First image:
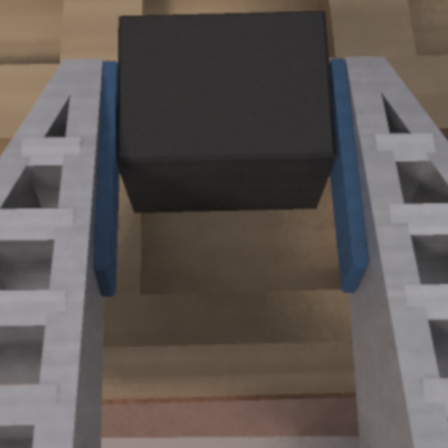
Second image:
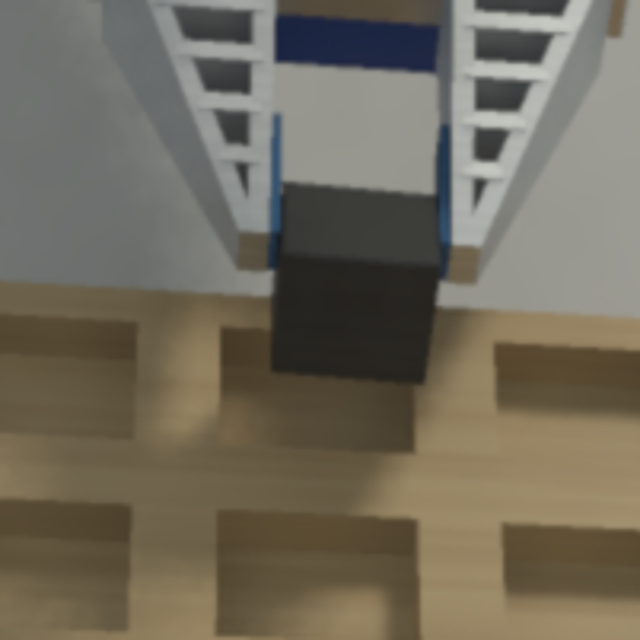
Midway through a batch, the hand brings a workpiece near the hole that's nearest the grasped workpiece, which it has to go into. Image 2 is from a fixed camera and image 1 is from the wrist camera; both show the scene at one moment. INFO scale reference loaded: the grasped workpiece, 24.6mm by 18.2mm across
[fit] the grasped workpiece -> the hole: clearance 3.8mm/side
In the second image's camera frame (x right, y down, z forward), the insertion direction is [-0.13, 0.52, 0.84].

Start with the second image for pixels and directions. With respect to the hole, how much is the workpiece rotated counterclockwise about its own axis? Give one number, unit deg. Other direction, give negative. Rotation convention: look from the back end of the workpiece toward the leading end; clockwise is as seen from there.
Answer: -1
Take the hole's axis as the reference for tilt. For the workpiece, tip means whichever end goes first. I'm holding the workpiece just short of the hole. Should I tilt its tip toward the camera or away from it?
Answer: Away from the camera.
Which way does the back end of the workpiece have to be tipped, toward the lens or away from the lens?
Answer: Toward the lens
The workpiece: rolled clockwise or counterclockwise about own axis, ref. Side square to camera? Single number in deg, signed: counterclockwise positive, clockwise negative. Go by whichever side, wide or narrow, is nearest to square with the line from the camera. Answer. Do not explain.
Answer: 5
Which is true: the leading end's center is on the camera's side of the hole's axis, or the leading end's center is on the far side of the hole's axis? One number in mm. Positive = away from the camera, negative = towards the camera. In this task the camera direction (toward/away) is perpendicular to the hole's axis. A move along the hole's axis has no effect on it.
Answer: -2.9
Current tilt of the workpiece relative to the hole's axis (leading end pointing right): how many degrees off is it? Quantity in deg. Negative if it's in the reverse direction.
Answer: -1
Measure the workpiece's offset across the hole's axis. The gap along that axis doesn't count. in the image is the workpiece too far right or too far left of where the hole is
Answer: too far right
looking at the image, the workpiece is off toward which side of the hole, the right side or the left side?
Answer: the right side
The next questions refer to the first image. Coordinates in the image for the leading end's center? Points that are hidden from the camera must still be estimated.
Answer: (223, 147)
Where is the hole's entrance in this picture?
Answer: (247, 208)
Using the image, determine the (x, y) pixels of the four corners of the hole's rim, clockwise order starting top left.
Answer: (141, 134), (344, 130), (362, 289), (140, 294)
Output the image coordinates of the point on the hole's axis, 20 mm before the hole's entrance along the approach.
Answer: (254, 151)
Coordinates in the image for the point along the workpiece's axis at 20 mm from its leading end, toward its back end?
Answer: (223, 95)
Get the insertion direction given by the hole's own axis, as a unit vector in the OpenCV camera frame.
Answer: [-0.01, 0.49, 0.87]
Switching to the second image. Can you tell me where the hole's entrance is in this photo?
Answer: (317, 389)
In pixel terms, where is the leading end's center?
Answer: (347, 343)
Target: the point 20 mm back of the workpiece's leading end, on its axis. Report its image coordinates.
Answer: (359, 242)
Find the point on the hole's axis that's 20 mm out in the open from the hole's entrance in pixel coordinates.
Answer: (325, 304)
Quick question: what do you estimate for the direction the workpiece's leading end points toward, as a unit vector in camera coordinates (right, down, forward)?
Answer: [-0.15, 0.63, 0.76]
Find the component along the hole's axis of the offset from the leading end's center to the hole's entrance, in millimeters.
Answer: 14.6 mm
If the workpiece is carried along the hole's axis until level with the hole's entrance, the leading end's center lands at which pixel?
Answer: (340, 405)
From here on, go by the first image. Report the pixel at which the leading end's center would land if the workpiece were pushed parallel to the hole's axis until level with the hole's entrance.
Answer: (221, 189)
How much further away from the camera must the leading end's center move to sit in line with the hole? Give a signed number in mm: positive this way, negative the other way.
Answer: -2.7
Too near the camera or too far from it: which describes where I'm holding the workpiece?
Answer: Too far from it.
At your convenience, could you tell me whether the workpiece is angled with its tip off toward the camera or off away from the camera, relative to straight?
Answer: Away
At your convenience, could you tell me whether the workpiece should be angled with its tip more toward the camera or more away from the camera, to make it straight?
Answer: Toward
